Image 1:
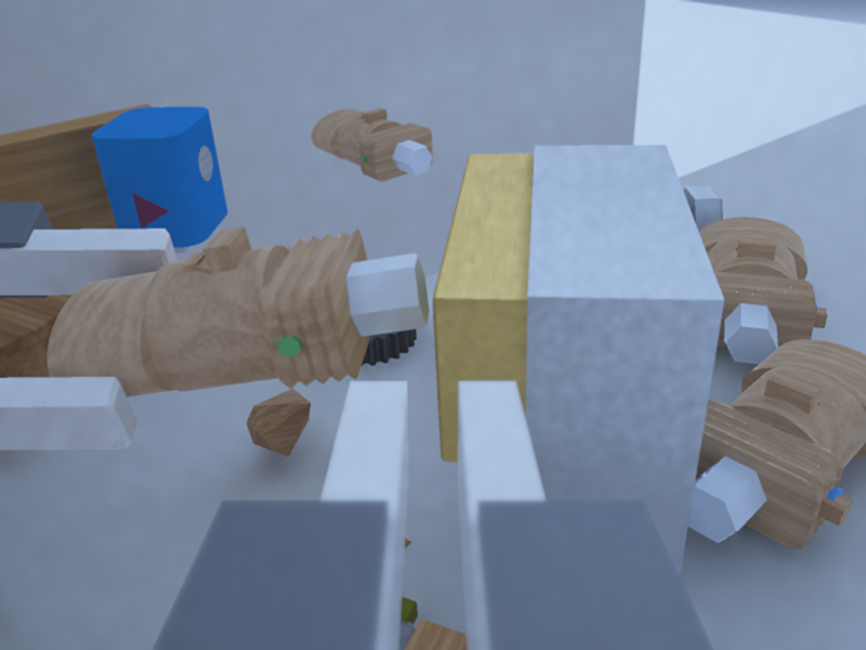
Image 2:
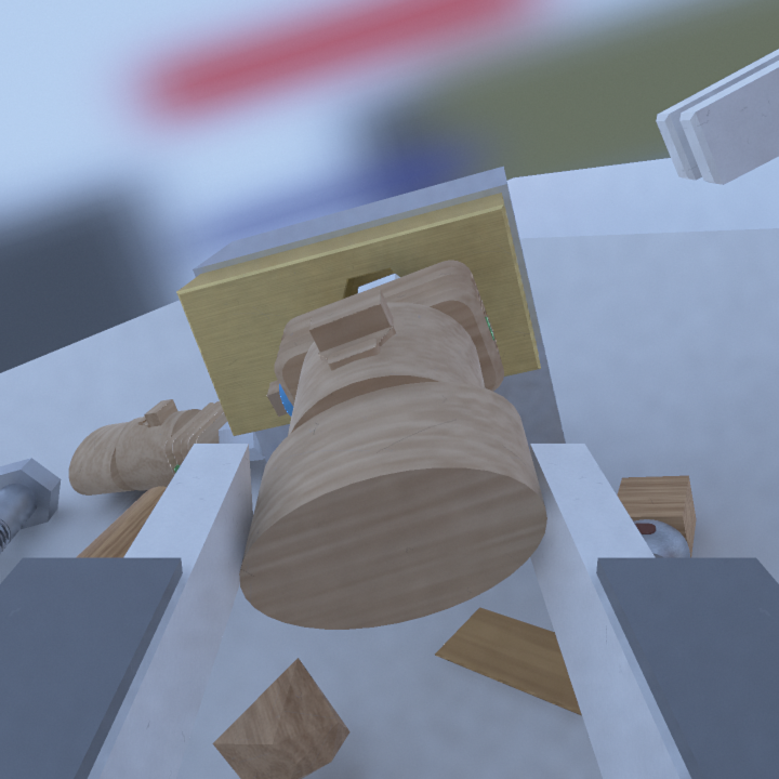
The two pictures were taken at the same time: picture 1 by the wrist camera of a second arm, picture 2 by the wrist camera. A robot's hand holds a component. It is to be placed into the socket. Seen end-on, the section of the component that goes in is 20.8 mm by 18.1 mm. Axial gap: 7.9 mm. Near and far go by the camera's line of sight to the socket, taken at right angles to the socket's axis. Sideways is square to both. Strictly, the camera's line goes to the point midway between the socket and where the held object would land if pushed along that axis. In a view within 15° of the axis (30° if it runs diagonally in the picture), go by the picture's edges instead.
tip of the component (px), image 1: [422, 289]
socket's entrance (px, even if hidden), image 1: [452, 288]
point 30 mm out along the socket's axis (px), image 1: [347, 286]
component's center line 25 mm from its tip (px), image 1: [334, 303]
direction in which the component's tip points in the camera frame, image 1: [0.98, -0.14, -0.14]
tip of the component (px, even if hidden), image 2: [389, 307]
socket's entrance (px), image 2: [379, 309]
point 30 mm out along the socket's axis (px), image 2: [364, 345]
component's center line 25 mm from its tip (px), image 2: [389, 349]
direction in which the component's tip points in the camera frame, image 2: [0.00, -0.50, 0.87]
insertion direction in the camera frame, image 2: [0.11, -0.39, 0.91]
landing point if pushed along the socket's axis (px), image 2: [392, 299]
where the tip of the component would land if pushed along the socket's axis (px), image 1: [450, 290]

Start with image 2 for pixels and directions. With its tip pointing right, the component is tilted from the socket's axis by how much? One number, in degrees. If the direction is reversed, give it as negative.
-8.5

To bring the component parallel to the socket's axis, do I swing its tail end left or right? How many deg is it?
8.5° left

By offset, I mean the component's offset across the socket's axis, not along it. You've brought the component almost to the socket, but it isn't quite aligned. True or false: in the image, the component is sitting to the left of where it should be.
False

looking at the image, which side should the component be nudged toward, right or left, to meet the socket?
left

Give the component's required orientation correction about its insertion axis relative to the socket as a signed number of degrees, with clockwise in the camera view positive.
5.4°

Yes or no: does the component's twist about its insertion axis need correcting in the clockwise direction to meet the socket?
Yes

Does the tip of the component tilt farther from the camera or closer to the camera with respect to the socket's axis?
closer

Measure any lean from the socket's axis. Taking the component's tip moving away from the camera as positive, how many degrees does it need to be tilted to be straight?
4.3°

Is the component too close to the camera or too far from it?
Too close

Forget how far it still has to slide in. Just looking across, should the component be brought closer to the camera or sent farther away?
farther away
